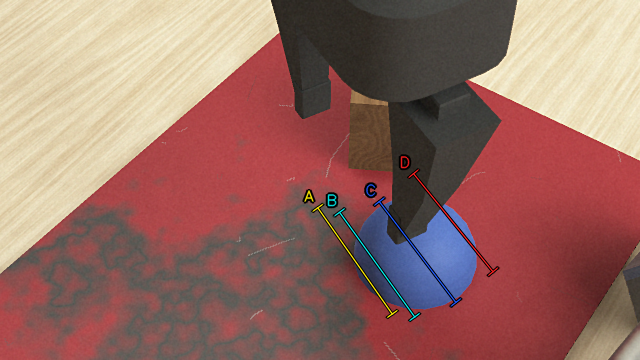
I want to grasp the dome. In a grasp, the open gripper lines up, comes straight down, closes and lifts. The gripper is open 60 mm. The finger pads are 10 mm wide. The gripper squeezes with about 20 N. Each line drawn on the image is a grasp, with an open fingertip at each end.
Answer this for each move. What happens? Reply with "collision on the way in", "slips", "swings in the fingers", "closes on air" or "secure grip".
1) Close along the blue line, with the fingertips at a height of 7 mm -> secure grip
